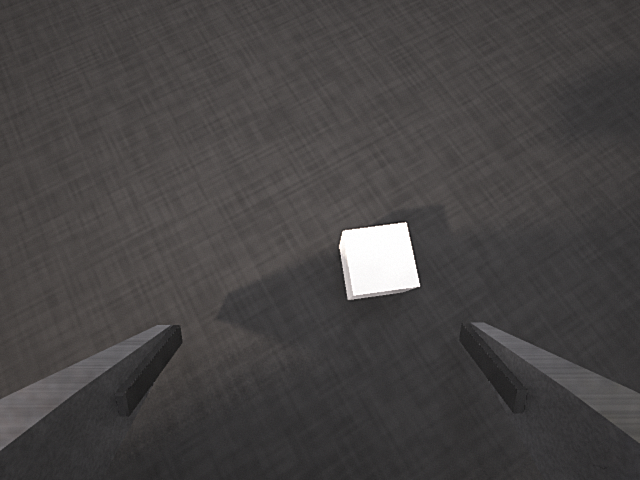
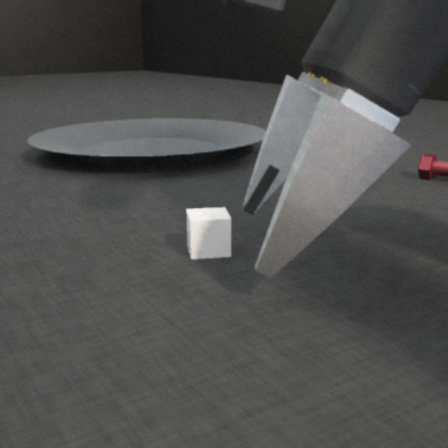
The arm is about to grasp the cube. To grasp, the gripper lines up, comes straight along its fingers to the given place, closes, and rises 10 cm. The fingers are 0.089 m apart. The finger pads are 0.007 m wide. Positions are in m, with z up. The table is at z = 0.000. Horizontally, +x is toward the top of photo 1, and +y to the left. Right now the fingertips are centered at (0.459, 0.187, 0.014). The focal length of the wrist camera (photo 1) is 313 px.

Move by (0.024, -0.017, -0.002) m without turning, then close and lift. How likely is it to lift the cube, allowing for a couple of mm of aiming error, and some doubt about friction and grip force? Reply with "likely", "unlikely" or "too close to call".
likely
